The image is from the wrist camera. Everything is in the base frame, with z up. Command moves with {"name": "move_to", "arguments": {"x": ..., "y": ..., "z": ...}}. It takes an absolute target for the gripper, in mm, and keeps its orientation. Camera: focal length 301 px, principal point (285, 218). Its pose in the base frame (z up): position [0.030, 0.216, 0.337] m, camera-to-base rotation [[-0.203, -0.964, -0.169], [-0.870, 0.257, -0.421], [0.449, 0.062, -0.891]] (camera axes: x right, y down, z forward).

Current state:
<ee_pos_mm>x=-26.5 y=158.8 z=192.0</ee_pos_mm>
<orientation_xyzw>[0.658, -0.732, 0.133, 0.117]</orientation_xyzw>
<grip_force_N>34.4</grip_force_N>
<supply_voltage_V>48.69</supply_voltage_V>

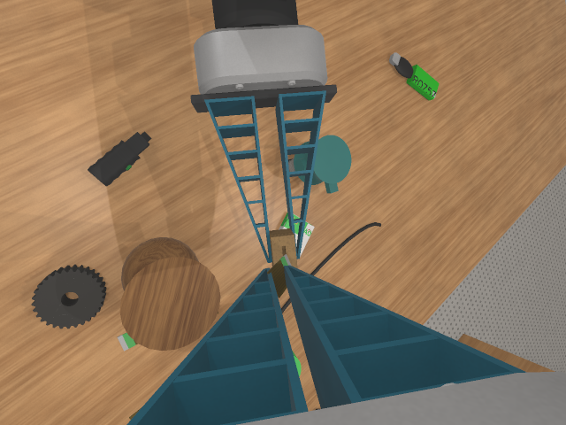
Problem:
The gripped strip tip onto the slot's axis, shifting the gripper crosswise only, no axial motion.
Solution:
{"name": "move_to", "arguments": {"x": -29.8, "y": 159.4, "z": 191.8}}
